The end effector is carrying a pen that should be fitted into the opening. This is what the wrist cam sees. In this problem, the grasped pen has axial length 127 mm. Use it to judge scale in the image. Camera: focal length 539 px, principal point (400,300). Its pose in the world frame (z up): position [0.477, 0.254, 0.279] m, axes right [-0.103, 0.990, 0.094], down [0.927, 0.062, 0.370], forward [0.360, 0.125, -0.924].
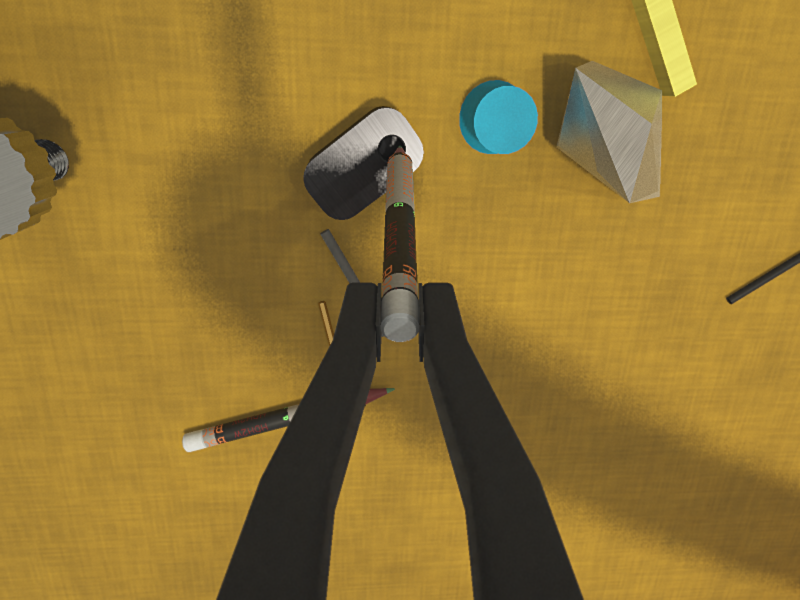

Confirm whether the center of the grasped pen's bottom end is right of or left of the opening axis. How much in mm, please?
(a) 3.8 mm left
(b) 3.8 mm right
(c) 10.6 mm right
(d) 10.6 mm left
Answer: b
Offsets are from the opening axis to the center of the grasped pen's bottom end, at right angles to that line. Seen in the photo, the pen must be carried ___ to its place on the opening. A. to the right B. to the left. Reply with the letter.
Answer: B
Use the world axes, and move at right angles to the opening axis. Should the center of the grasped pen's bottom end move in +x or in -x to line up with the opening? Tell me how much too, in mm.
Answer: 1.6 mm +x
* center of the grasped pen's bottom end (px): (400,146)
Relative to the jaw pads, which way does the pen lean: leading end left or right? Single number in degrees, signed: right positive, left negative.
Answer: 0.0
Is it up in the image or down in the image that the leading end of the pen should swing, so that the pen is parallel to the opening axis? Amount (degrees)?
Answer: 16.9° down
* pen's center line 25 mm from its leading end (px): (400,170)
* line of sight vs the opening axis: 7.7°
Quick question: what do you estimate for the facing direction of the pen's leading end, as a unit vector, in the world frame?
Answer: [-0.30, 0.06, -0.95]
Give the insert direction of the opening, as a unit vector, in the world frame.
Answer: [0.00, 0.00, -1.00]
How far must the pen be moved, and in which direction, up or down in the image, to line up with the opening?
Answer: 1.2 mm down
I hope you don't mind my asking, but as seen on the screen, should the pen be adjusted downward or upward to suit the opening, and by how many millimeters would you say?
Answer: Downward, 1.2 mm
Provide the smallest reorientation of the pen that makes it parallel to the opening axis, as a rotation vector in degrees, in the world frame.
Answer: [-3, -17, 0]
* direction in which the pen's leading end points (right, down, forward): [0.00, -0.63, 0.78]
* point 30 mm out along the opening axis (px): (397,157)
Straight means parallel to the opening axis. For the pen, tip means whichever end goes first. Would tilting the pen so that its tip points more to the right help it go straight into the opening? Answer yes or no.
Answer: no
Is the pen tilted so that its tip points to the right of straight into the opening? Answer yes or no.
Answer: yes
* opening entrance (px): (391,149)
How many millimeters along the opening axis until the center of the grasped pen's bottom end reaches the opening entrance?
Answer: Can't tell exactly when looking along the axis: probably 0 to 8 mm. A side view would settle it.
